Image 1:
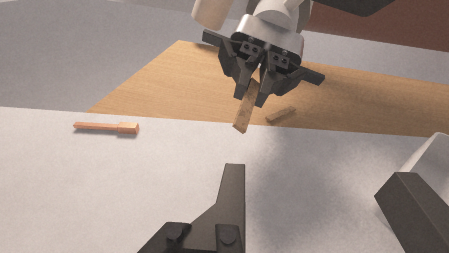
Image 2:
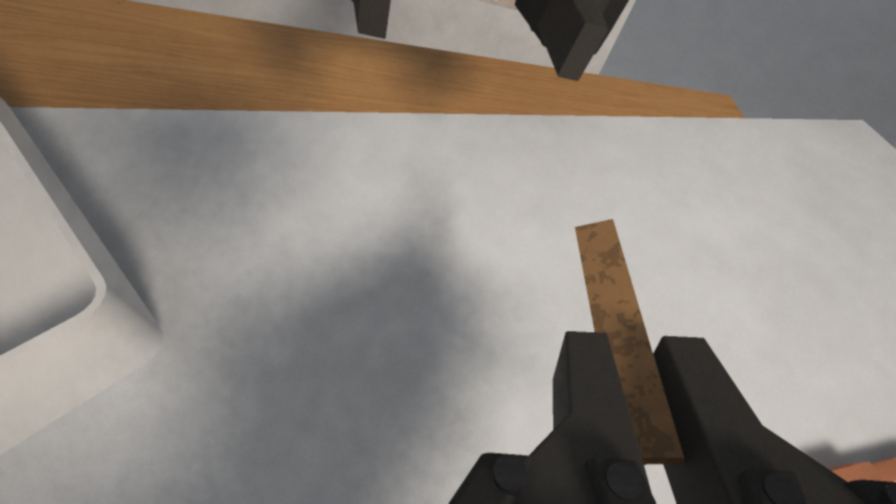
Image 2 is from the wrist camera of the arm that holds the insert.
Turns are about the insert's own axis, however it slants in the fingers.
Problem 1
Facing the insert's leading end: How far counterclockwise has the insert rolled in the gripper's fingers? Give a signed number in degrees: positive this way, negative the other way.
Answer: -21
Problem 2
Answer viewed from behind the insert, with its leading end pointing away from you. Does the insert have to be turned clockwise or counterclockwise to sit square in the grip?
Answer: Clockwise
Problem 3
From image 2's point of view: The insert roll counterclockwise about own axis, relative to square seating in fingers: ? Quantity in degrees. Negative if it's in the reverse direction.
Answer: 21
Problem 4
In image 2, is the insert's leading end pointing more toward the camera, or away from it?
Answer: Away
